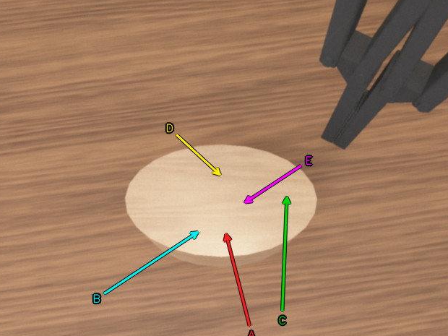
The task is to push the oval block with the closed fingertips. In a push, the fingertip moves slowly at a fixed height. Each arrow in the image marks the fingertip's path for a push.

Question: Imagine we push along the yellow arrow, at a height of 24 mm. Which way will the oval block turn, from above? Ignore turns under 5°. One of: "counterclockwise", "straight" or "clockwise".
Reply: clockwise
